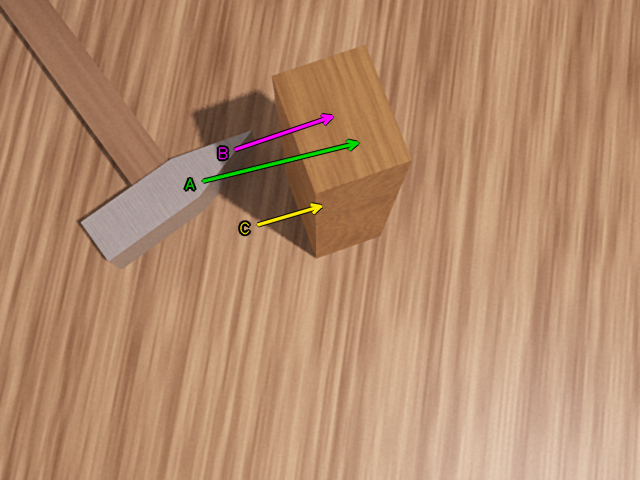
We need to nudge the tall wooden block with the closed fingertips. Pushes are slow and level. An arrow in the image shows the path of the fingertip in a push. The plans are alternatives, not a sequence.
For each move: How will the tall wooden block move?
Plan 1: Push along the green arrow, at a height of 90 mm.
It starts to tip over.
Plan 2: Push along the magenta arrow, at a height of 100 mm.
It starts to tip over.
